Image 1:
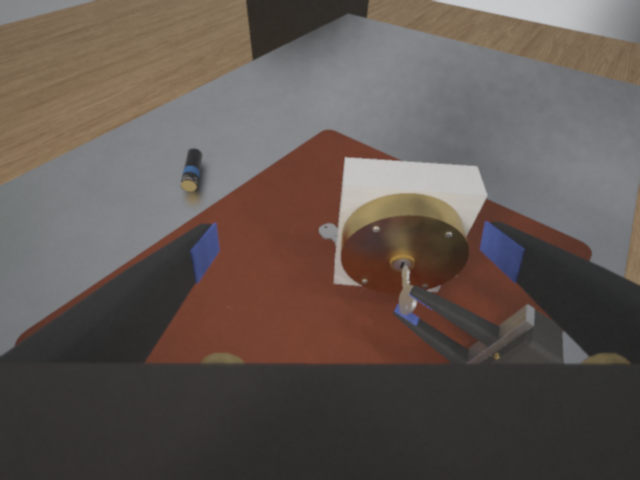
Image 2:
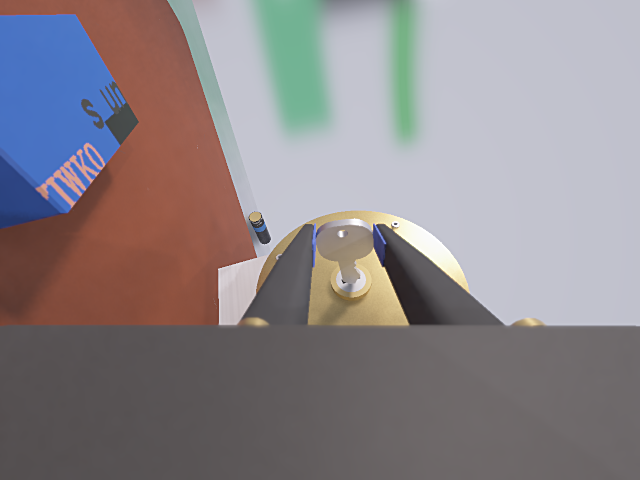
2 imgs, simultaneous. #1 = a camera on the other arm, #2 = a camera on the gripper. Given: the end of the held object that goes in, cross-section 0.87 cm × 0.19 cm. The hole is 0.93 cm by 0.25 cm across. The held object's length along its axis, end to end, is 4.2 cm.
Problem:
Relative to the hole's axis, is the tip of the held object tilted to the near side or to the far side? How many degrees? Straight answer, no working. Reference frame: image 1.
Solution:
6° to the near side
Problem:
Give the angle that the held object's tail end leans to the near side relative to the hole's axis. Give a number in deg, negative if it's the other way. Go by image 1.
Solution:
-6
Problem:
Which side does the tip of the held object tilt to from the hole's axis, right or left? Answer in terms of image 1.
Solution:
right
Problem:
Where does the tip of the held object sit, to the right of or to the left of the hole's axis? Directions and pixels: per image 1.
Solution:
right
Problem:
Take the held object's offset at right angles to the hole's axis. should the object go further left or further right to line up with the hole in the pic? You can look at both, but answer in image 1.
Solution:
further left
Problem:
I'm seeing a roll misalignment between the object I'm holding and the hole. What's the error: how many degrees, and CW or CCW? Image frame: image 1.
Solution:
17° CW
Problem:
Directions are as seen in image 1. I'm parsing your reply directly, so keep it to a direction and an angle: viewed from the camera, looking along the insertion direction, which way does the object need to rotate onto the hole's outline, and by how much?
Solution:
counterclockwise 17°
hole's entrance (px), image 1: (402, 265)
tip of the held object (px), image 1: (405, 266)
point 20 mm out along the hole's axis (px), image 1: (404, 284)
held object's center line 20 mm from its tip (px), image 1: (406, 287)
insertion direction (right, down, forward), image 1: [0.09, -0.76, 0.65]
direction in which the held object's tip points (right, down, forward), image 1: [0.09, -0.82, 0.57]
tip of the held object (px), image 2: (352, 281)
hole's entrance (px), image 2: (350, 279)
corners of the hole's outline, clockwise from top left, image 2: (341, 279), (358, 274), (360, 278), (342, 283)
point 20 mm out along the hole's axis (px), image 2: (350, 254)
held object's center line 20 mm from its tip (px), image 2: (347, 258)
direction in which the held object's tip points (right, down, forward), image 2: [0.19, 0.63, 0.75]
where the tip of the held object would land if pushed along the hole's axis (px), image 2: (352, 283)
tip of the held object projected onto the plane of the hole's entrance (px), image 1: (405, 265)
